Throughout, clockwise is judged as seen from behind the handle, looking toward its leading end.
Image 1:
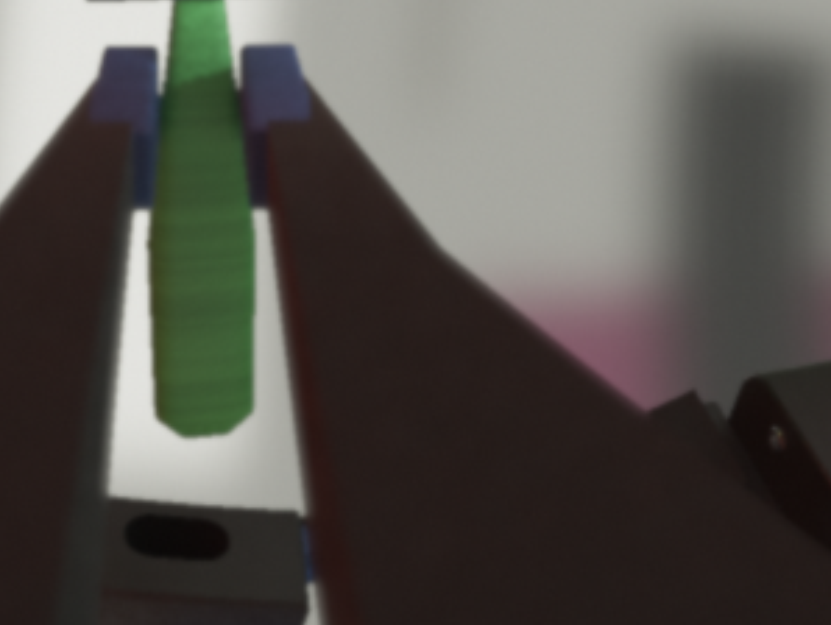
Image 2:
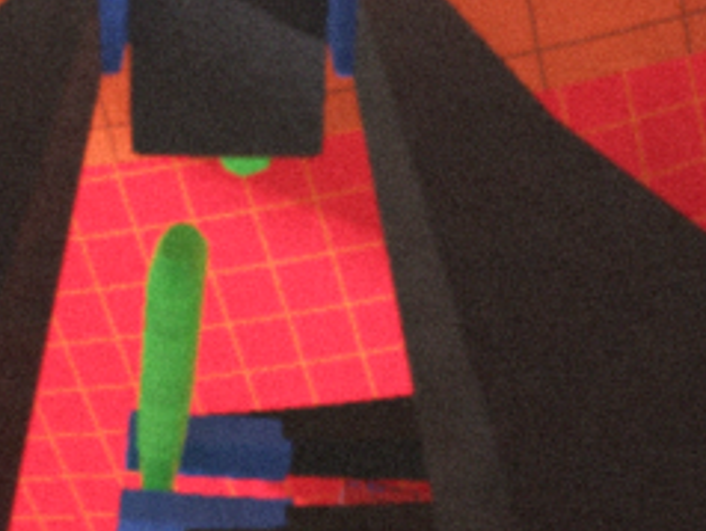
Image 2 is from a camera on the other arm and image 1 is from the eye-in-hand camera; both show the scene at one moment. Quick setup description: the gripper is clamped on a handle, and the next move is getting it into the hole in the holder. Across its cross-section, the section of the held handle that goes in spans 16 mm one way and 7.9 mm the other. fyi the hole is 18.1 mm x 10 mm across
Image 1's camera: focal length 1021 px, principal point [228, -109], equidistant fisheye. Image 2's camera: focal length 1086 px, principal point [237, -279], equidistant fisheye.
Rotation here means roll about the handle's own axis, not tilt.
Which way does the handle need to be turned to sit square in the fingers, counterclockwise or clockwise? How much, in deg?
clockwise, 7.5°

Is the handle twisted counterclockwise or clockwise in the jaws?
counterclockwise
